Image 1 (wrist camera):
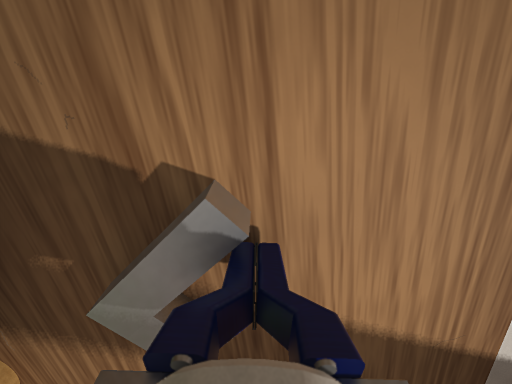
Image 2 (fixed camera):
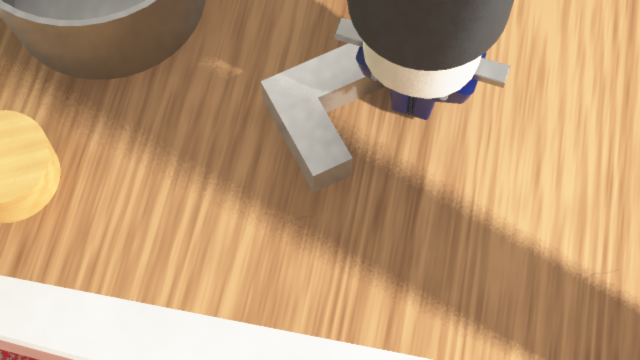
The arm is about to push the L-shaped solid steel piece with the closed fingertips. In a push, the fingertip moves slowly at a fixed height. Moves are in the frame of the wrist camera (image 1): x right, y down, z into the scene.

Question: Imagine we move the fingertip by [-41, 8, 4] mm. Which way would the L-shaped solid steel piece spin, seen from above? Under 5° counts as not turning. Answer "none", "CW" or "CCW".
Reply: CCW
